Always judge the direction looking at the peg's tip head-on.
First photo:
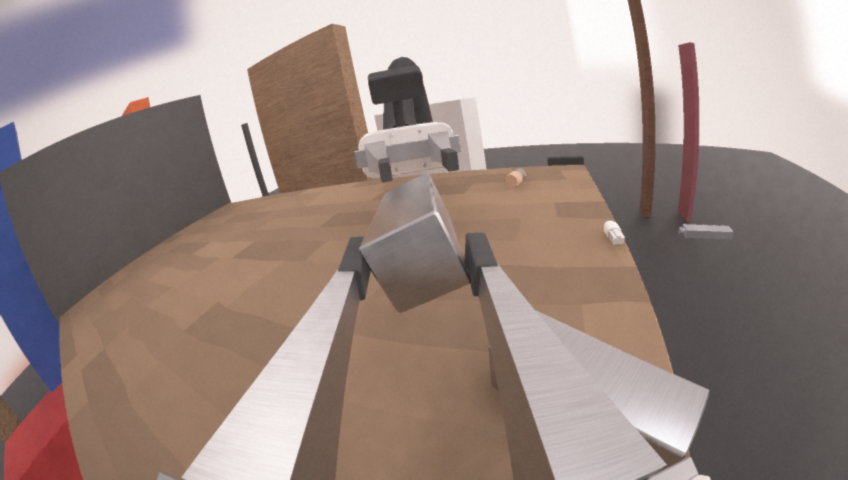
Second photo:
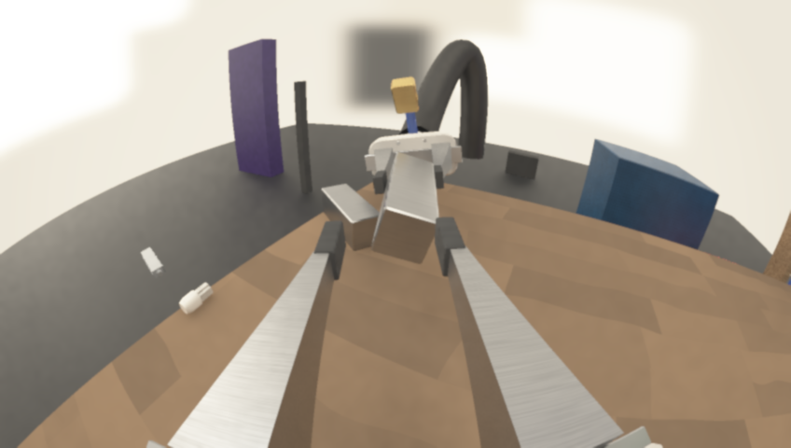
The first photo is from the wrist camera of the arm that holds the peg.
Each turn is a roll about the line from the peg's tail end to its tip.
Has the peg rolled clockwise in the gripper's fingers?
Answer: Yes
